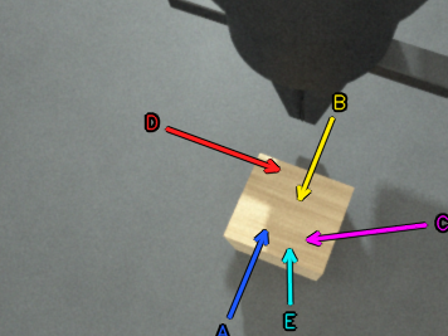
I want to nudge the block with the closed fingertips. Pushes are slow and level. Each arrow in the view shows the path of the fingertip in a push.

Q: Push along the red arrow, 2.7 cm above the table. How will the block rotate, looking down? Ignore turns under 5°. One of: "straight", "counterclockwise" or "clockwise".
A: clockwise
